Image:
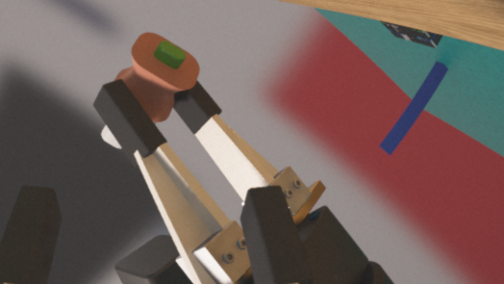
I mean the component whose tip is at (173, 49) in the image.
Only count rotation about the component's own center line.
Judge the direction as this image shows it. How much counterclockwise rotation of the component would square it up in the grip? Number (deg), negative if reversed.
-31
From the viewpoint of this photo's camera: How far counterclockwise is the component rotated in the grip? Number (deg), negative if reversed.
31
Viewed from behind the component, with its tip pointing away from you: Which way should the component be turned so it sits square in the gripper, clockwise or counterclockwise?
Counterclockwise
